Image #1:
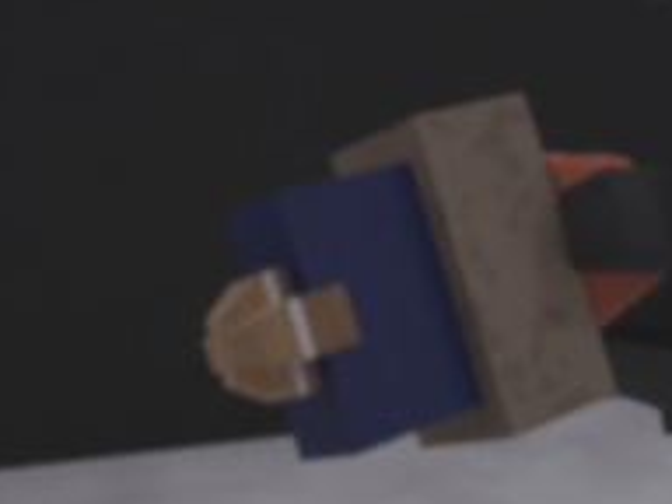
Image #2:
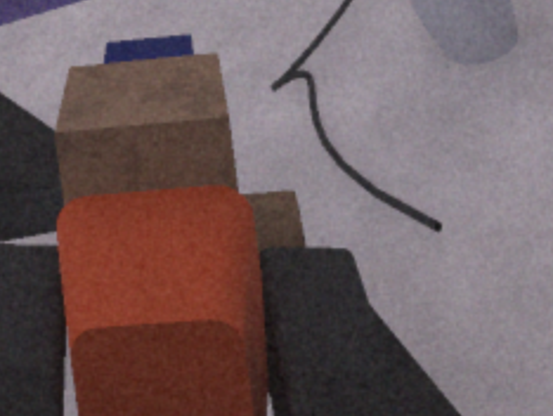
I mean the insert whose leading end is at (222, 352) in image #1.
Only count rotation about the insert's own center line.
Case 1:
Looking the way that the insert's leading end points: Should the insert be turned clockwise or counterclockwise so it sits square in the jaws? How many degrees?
8 degrees clockwise
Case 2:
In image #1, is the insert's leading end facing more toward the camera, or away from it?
toward
